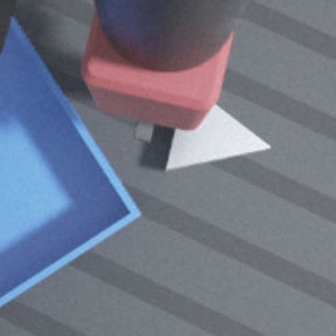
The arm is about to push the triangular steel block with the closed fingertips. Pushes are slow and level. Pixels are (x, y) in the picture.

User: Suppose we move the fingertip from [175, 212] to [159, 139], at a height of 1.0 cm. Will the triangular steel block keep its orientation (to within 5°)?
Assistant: No
